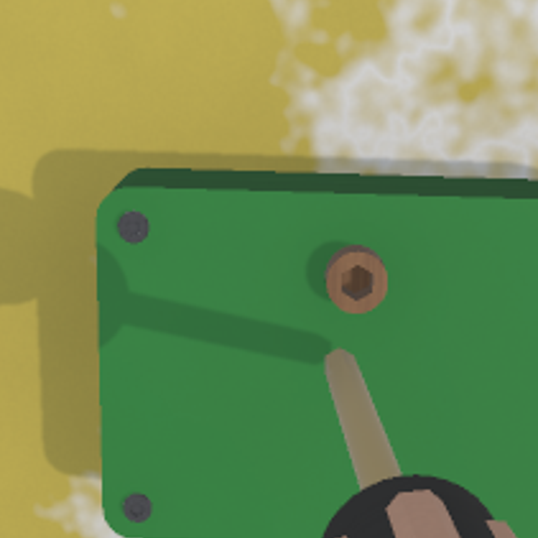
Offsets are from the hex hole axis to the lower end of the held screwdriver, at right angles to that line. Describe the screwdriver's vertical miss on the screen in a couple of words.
Too far down

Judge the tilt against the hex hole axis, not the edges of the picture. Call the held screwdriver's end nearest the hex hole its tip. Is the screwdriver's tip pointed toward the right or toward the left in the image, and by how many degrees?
Toward the left, 2.9°

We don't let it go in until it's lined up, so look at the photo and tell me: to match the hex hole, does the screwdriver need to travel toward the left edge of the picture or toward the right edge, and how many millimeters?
Toward the right edge, 2.4 mm

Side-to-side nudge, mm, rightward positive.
2.4 mm
